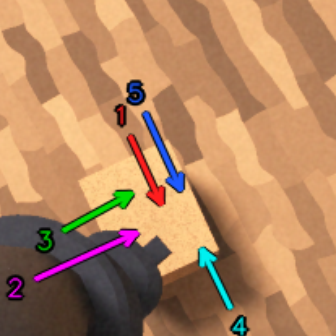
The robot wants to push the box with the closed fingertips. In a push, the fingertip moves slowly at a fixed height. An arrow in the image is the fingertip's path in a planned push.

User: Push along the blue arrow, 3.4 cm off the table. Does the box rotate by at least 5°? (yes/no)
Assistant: yes

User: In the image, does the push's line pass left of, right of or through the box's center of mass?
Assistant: Right of it

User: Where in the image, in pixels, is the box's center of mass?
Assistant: (152, 224)

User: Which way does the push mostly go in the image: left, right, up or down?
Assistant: down

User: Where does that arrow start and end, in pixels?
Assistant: From (145, 113) to (180, 189)
